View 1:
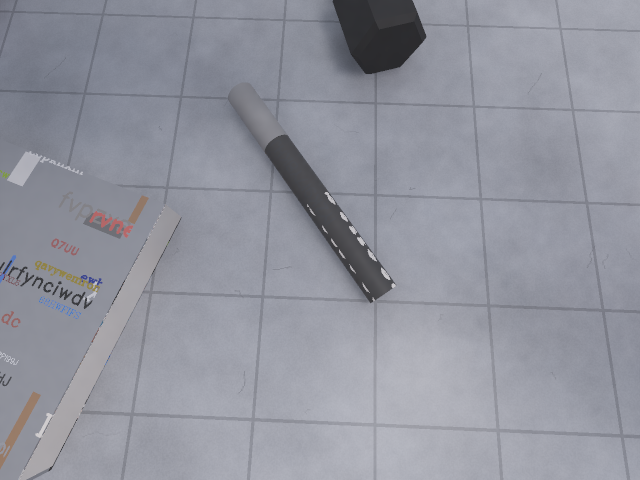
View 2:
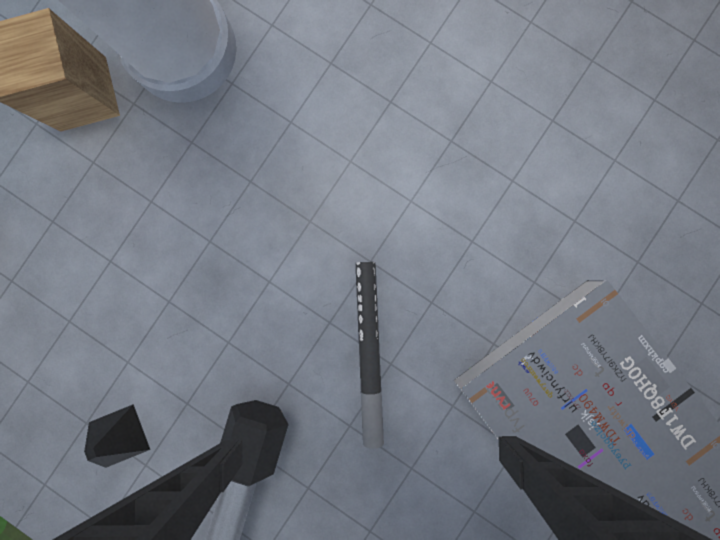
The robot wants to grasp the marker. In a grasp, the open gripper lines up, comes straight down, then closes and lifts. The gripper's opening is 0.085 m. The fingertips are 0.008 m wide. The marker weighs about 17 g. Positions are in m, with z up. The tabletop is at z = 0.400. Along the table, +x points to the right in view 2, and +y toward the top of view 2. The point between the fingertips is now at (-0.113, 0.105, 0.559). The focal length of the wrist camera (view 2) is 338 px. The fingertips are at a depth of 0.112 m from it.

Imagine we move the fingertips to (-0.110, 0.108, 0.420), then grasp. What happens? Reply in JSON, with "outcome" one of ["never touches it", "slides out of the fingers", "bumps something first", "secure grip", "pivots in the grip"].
{"outcome": "never touches it"}

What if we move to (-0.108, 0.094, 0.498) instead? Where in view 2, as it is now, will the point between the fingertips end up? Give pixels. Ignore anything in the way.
(377, 412)

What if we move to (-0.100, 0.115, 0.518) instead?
(397, 384)

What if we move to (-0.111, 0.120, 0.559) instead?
(375, 404)
